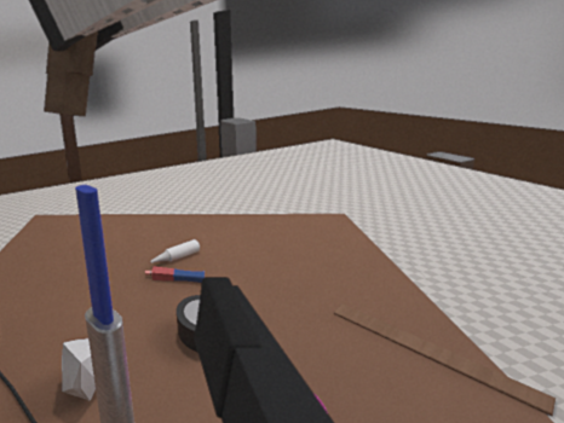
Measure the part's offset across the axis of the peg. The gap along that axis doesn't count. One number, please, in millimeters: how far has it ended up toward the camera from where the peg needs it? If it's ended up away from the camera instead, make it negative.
-7.2 mm

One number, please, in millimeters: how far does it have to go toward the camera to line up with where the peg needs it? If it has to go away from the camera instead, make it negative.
+7.2 mm

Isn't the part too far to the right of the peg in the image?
No

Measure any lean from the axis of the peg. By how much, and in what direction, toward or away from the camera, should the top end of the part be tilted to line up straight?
5.8° toward the camera

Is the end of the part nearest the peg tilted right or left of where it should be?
left

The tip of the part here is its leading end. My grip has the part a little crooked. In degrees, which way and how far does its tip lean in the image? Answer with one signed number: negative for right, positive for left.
13.6°
